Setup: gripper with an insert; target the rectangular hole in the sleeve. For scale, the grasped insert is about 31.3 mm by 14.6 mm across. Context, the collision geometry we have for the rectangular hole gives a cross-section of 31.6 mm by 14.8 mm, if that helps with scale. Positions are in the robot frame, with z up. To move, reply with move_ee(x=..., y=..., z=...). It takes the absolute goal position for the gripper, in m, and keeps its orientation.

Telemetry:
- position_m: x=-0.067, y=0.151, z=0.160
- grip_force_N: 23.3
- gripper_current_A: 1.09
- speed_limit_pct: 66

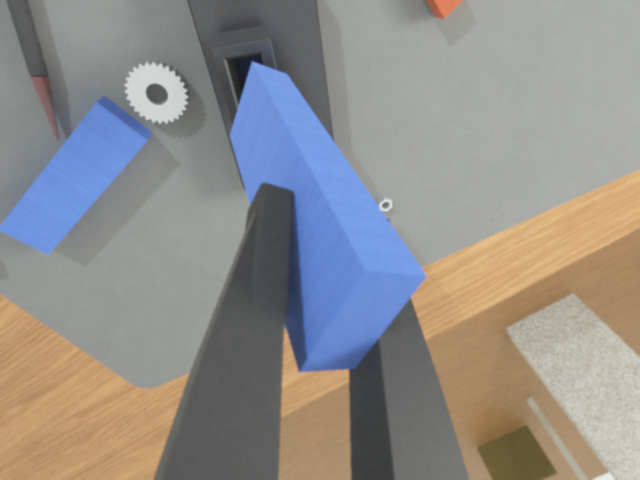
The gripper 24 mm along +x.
move_ee(x=-0.043, y=0.151, z=0.160)
